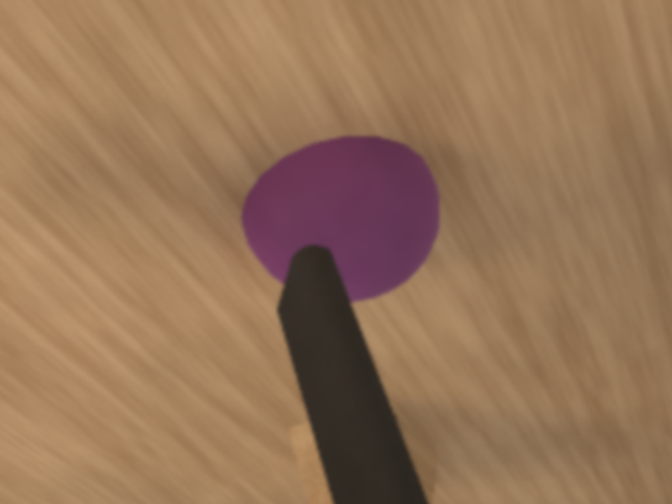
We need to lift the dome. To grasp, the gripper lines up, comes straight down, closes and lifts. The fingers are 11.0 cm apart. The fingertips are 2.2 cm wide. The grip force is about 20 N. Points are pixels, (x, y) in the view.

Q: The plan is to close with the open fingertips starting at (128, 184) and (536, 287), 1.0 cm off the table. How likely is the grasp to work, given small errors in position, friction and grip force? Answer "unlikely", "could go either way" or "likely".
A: could go either way
